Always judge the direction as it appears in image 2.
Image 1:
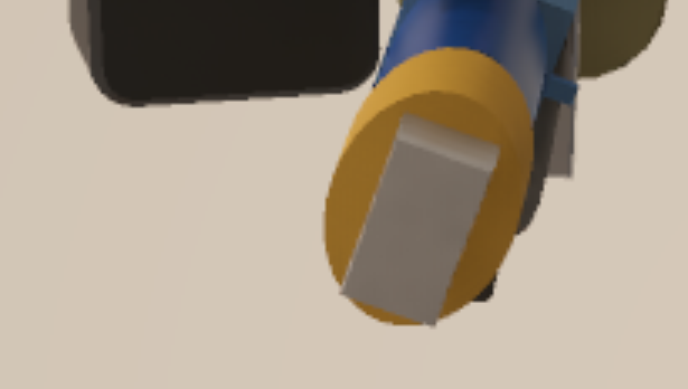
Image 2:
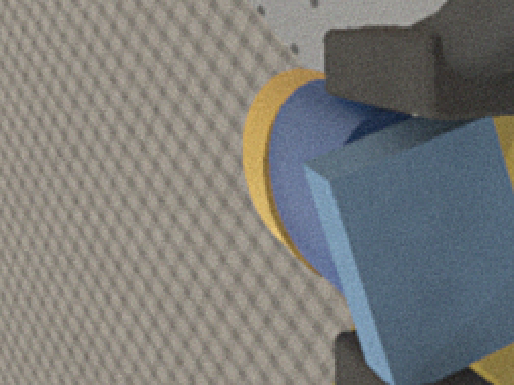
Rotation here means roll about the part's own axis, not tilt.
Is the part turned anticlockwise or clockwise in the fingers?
Anticlockwise
